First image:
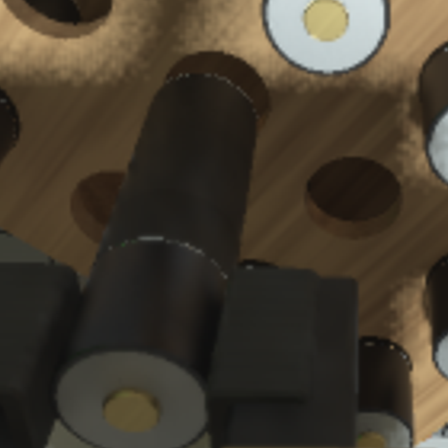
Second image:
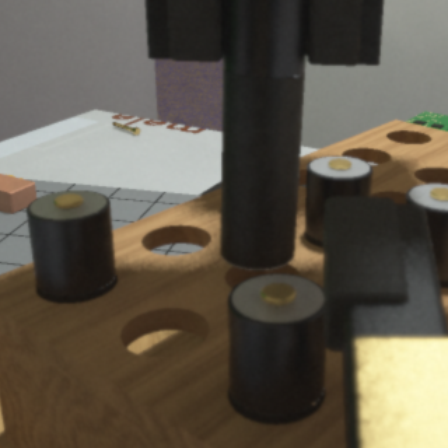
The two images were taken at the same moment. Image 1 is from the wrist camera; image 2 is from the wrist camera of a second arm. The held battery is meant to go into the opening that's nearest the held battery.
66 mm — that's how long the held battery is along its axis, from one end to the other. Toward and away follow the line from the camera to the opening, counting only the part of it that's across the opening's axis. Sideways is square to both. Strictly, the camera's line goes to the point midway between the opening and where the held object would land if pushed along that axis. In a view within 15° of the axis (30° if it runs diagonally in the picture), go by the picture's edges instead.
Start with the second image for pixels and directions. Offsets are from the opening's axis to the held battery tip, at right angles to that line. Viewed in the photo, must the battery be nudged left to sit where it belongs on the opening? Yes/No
No
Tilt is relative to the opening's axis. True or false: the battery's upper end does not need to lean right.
true
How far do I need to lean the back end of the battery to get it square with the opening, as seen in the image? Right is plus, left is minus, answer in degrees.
-2°
